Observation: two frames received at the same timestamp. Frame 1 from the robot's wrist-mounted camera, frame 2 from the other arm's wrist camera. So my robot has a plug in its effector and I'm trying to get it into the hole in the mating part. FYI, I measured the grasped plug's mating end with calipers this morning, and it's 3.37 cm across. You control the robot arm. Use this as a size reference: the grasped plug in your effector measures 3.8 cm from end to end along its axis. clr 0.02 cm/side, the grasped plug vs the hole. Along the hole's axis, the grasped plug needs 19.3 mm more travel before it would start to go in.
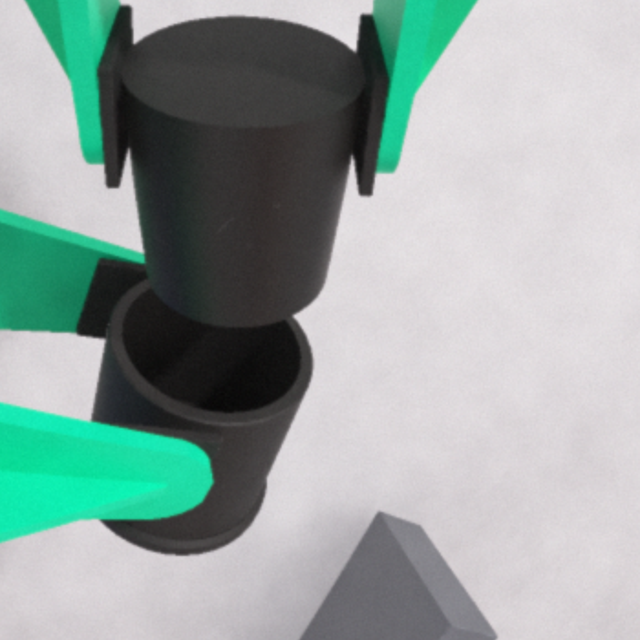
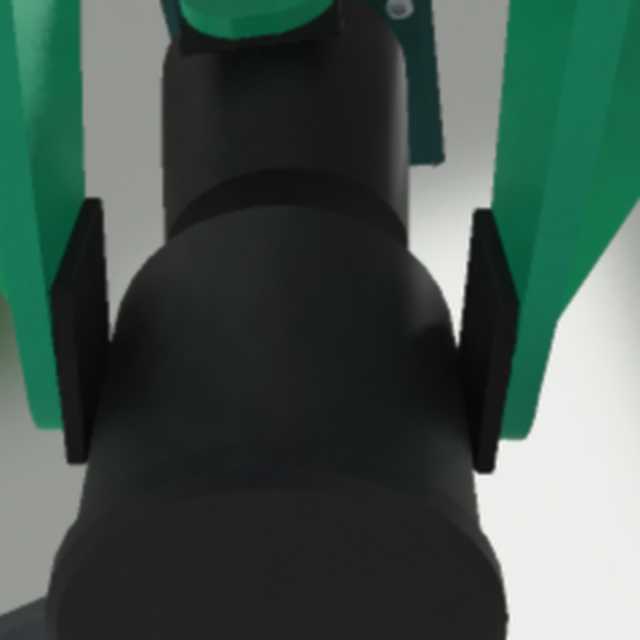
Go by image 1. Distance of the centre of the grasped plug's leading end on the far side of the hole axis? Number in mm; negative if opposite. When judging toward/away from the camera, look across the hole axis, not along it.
-0.1
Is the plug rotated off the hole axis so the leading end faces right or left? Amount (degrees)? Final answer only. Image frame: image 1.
Right, 12°
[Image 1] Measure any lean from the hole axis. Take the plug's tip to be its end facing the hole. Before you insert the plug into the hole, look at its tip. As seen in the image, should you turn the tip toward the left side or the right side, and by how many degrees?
The left side, 12 degrees
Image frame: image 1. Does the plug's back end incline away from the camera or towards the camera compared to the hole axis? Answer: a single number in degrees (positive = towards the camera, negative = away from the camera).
2
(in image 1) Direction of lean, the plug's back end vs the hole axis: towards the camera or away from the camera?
Towards
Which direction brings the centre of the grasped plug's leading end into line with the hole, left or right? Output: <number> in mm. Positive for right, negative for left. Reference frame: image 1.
0.1
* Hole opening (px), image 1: (213, 340)
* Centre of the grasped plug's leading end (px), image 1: (237, 264)
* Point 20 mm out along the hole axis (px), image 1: (238, 260)
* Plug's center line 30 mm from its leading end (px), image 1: (242, 111)
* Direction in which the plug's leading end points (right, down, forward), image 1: [-0.06, 0.74, 0.67]
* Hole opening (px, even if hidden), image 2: (284, 349)
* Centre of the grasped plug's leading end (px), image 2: (287, 258)
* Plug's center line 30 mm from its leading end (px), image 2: (284, 112)
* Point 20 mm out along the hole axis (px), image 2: (286, 256)
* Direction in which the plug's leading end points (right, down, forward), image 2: [0.04, 0.89, -0.46]
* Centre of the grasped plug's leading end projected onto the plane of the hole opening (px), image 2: (284, 349)
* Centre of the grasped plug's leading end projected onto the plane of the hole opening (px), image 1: (212, 341)
